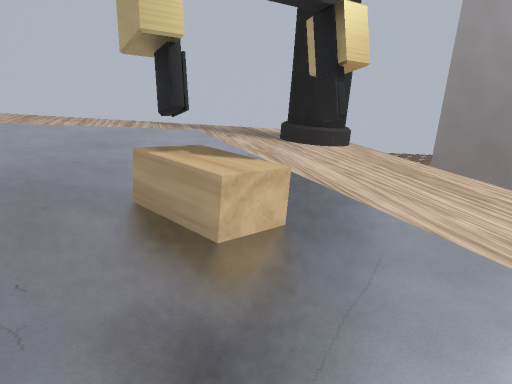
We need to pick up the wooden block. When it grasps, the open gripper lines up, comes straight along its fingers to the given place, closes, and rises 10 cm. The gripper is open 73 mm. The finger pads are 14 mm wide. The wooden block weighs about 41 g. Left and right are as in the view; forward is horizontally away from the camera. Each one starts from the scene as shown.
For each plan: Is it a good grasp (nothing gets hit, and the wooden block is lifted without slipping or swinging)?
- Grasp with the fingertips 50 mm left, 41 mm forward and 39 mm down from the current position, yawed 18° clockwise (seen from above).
No.
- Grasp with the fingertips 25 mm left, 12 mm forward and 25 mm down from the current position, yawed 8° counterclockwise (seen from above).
Yes.
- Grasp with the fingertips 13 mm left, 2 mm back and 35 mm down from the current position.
Yes.
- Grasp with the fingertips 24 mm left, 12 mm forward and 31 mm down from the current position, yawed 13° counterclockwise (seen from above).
Yes.
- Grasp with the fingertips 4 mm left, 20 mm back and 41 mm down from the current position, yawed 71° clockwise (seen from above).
No.
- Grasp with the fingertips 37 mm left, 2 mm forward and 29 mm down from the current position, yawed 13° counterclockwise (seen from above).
Yes.
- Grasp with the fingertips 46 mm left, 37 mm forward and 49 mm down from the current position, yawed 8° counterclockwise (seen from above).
No.
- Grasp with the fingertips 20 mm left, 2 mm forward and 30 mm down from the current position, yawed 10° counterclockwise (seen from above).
Yes.
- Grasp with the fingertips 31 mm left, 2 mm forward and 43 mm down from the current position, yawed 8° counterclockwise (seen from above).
Yes.
